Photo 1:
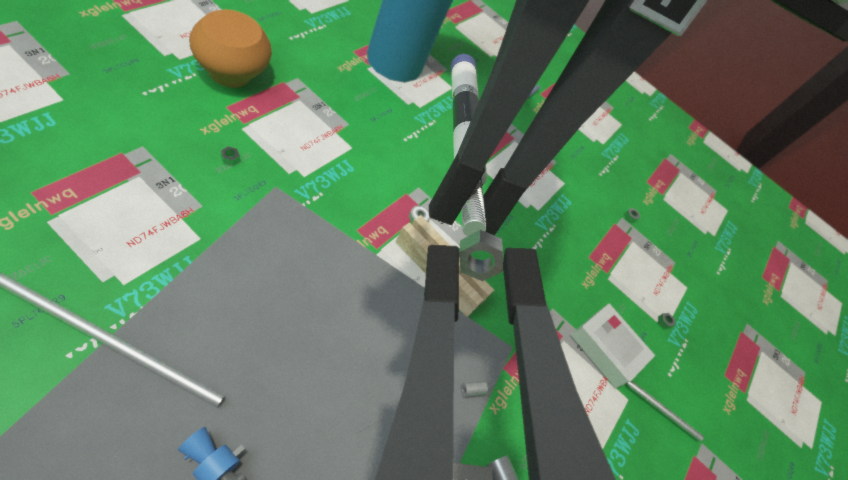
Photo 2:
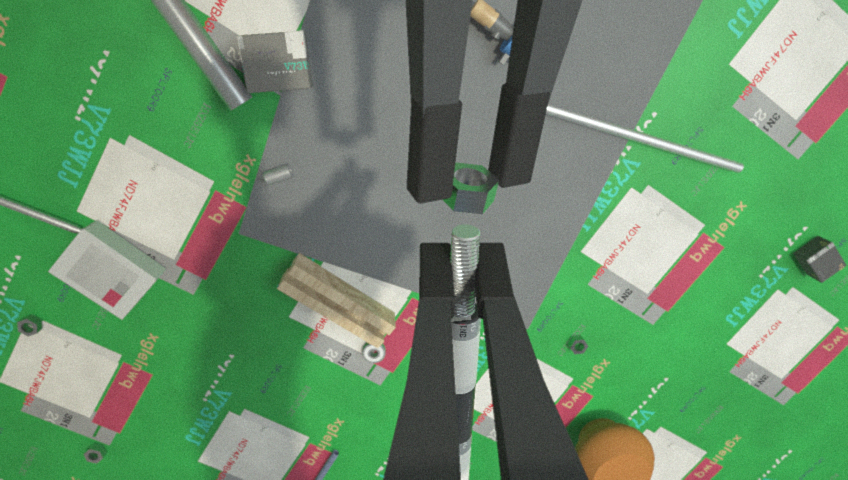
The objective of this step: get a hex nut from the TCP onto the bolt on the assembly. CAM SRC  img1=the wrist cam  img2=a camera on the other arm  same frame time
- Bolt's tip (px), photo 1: (474, 229)
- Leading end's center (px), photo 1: (481, 249)
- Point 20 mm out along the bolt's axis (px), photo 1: (477, 273)
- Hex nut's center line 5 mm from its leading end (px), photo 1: (481, 258)
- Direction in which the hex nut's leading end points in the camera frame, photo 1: [0.11, -0.56, 0.82]
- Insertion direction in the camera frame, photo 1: [0.03, -0.68, 0.73]
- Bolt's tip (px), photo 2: (465, 231)
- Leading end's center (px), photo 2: (465, 199)
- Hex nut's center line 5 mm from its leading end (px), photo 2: (469, 182)
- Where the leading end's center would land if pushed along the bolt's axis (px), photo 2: (463, 236)
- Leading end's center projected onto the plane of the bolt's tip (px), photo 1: (479, 225)
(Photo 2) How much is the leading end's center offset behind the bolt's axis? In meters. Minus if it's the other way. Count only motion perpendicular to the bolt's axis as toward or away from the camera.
-0.0025
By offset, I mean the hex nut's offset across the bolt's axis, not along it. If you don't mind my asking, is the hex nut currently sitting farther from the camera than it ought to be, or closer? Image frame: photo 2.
closer
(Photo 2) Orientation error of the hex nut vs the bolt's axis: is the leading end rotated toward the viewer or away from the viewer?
Away
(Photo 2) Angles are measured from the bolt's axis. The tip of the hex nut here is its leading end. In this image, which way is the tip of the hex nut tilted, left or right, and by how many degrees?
Left, 9 degrees
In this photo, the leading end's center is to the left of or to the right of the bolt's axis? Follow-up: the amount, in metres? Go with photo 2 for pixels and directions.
Left, 0.0005 m
